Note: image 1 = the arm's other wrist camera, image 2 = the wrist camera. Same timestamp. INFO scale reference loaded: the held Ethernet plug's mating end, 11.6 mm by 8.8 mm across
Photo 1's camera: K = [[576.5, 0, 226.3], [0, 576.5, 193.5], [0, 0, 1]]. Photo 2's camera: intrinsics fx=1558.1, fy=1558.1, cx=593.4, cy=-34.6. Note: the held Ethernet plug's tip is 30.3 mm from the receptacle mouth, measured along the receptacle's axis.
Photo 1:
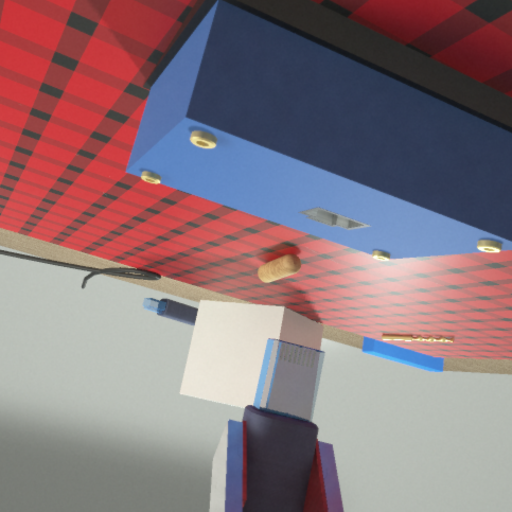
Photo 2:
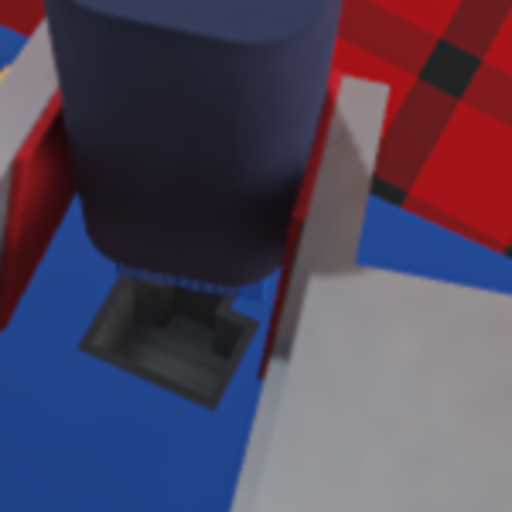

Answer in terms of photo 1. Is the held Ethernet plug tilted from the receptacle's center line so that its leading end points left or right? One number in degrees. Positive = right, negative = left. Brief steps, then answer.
Leading end at (296, 344)
30 mm back along its center line: (266, 489)
If it were straight, that would be at (266, 489)
The difference has a component of 0.0 px right
At about 4.88 px/mm, that's 0.0 / 4.88 = 0.0 mm
Its rear end leans asin(0.0 / 30) = 0° that way
So: 0
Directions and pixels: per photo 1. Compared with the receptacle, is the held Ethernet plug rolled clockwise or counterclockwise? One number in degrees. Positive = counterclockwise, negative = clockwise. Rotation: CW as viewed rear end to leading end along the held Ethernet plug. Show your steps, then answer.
Across its leading end, its midline runs from (271, 338) to (320, 351)
Matched to the receptacle, that would run from (273, 338) to (318, 350)
So it's rolled about 14° counterclockwise
So: 14
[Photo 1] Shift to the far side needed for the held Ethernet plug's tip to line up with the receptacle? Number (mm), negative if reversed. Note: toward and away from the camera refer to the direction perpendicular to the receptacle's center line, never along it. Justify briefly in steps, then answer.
Photo 1: leading end at (296, 344), receptacle at (334, 218)
Photo 2: leading end at (200, 250), receptacle at (170, 335)
Let g be the gap along the axis, d the offset away from photo 1's camera, and s the offset to the right in photo 1
s ≈ -2.8 mm
In photo 1 it looks 29.0 mm out along the axis: 0.97 g + 0.25 d = 29.0
In photo 2 it looks 6.4 mm out along the axis: 0.26 g + 0.96 d + 0.04 s = 6.4
Solving: g = 30.3 mm, d = -1.4 mm
So: 1.4
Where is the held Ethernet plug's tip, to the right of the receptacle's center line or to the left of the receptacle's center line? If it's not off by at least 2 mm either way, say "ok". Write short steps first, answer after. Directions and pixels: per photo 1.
Leading end at (296, 344), receptacle at (334, 218)
Gap along the axis ≈ 30.3 mm
Pushed straight in, it lands at (322, 215)
Its miss has a component of 12.0 px left
Scale that way ≈ 4.31 px/mm
Offset = 12.0 / 4.31 = 2.8 mm
So: left
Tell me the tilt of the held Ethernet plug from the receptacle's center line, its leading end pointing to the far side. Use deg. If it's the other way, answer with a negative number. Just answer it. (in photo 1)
0
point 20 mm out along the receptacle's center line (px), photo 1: (317, 302)
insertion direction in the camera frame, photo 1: [0.24, -0.94, 0.25]
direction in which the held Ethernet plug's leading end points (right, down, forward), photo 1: [0.24, -0.94, 0.25]
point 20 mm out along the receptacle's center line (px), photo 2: (166, 273)
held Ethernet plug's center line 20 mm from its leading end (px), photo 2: (201, 160)
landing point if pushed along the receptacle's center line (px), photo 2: (199, 348)
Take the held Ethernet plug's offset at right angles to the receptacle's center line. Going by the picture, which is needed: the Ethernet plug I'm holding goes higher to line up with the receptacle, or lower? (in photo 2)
higher
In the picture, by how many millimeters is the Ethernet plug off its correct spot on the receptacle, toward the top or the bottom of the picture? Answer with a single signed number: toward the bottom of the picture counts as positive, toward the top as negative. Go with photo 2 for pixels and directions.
+1.1 mm
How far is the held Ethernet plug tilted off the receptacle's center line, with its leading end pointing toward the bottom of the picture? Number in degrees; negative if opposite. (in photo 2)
0
